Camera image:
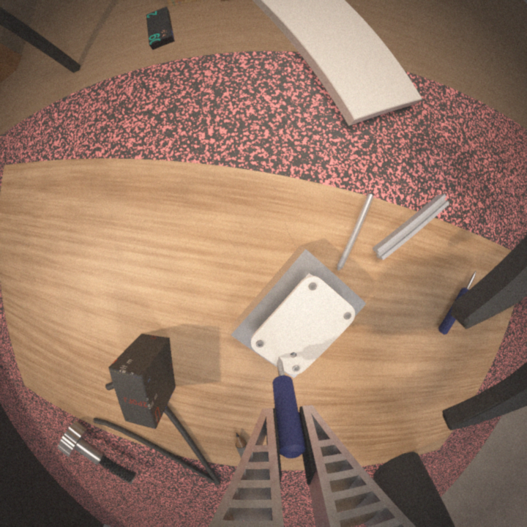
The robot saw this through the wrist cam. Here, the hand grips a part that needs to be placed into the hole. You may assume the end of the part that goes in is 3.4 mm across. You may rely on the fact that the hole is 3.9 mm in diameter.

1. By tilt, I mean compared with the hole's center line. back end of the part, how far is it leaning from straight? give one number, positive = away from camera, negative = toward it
+7°

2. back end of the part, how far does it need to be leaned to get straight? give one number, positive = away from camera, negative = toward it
-7°

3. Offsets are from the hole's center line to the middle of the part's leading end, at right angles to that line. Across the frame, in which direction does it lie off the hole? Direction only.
left

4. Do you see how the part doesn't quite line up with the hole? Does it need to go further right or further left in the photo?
It needs to go further right.
